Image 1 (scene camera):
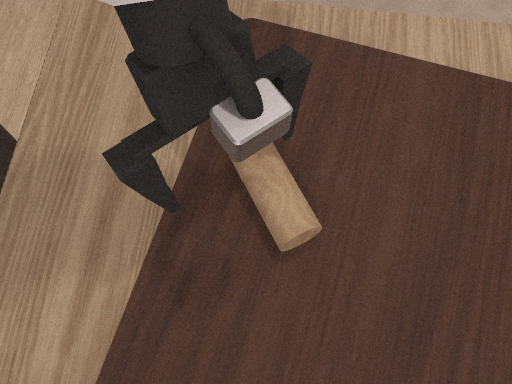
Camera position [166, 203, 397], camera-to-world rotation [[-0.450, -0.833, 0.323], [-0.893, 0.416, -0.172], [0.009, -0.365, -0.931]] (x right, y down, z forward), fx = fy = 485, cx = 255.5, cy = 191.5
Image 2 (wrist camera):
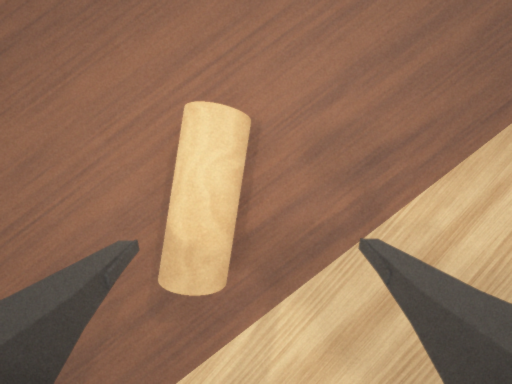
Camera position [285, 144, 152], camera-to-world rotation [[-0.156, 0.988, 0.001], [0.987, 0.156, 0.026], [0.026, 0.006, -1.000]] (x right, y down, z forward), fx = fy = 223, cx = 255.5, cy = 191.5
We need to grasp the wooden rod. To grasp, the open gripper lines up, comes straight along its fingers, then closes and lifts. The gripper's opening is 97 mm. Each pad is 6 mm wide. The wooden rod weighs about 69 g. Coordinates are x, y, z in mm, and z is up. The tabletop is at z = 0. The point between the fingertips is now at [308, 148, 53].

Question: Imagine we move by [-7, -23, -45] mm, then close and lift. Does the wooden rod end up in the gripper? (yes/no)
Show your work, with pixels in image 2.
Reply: Open fingertips: [140, 211] and [292, 210]
Their height above the table: 8 mm
Way in: clear.
The fingers overlap it by 34 mm from their tips.
Width at the pads: 38 mm
Once gripped, the pads press on it about 5° from head-on.
Weight: about 69 g
Center of mass: [206, 197]
The pads can hold that.
Answer: yes

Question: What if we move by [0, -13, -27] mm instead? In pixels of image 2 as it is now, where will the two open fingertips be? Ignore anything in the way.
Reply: [138, 229] and [312, 228]

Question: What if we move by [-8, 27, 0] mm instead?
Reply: [202, 236] and [419, 235]

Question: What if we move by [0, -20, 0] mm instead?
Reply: [91, 237] and [314, 235]
